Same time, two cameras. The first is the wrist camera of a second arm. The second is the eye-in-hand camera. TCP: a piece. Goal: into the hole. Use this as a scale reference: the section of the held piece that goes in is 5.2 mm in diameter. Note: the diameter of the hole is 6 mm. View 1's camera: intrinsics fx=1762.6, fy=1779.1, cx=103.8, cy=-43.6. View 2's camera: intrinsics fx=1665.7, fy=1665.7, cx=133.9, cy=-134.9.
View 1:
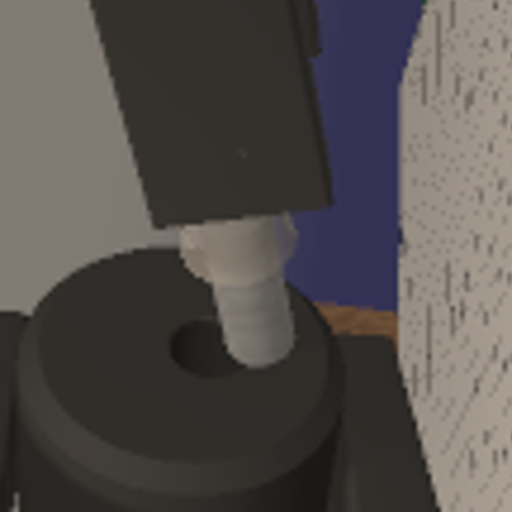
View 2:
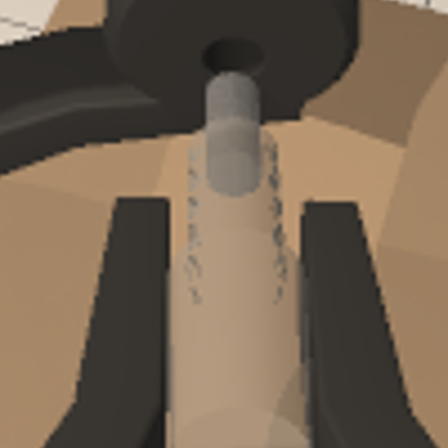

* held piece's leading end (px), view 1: (261, 341)
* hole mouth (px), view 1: (209, 346)
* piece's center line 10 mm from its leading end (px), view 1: (239, 242)
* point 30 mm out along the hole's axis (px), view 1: (240, 25)
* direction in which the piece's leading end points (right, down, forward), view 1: [0.21, 0.82, 0.53]
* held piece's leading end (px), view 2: (231, 93)
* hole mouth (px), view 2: (233, 59)
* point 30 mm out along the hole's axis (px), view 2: (233, 324)
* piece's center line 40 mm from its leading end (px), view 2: (239, 390)
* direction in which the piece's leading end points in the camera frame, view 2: [0.04, -0.45, 0.89]
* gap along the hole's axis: 1.0 mm
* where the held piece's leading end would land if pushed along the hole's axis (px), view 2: (231, 86)
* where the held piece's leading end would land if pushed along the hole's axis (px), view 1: (260, 350)
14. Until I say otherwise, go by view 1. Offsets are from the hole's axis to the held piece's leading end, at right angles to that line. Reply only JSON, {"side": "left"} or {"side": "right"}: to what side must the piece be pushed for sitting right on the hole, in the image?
{"side": "left"}
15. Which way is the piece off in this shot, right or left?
It's off to the right.
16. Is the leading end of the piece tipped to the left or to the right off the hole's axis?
right
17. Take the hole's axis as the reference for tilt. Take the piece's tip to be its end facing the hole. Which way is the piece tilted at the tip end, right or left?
Right
